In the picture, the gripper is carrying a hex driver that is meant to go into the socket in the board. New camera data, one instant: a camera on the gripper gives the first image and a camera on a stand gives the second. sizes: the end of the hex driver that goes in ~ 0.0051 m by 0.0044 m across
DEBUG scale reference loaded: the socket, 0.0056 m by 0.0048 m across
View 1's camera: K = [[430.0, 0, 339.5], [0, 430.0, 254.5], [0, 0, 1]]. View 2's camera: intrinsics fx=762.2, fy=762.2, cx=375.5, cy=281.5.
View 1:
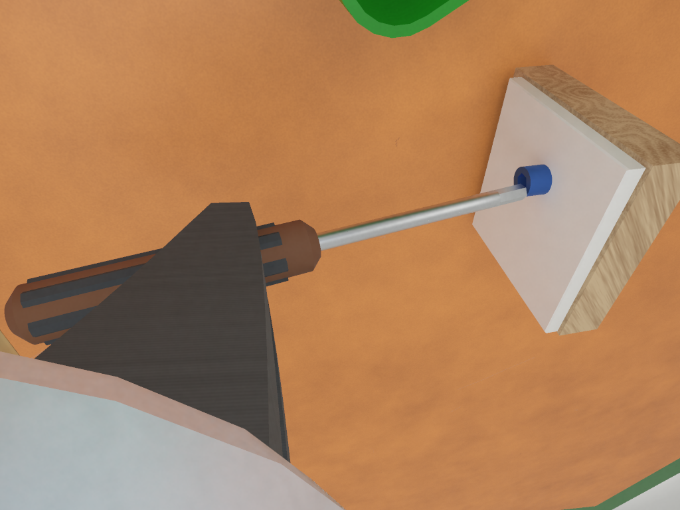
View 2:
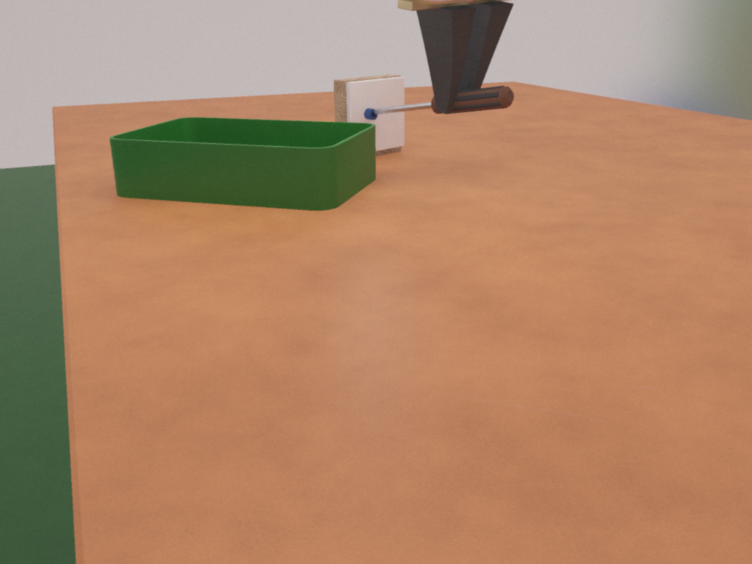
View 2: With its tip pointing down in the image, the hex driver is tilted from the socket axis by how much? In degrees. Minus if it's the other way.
+9
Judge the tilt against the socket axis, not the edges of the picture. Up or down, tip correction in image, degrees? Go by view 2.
Up 9°
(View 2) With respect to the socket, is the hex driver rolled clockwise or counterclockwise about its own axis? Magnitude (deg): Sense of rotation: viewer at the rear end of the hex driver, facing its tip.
3 degrees counterclockwise
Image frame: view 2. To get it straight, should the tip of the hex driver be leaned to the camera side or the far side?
Lean it 2° to the camera side.
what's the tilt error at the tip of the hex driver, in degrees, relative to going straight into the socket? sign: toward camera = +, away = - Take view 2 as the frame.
-2°
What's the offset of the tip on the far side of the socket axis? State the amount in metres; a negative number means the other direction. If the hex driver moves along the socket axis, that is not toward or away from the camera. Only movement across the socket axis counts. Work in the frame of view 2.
+0.001
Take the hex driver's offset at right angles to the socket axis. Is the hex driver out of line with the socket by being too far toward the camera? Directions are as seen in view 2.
No
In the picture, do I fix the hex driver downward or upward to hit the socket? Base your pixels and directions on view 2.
Fix it downward in the picture.
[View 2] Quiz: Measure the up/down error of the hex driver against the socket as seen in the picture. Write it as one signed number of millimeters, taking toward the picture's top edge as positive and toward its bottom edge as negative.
+3 mm
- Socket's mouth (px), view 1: [521, 181]
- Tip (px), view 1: [522, 191]
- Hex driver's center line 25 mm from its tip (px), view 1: [452, 208]
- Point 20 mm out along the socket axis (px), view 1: [461, 189]
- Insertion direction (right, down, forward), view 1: [0.98, -0.13, 0.13]
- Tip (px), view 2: [375, 111]
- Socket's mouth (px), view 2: [373, 114]
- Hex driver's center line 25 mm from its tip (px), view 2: [396, 109]
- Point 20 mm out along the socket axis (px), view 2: [390, 116]
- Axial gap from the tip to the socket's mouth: 0.001 m
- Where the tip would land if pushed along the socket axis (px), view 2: [375, 111]
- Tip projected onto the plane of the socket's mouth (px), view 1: [523, 191]
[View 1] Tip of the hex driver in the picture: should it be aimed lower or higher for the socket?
lower
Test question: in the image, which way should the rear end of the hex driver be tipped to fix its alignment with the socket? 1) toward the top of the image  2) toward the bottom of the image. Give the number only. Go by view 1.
1
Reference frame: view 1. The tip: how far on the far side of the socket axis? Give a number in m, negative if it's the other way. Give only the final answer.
-0.001
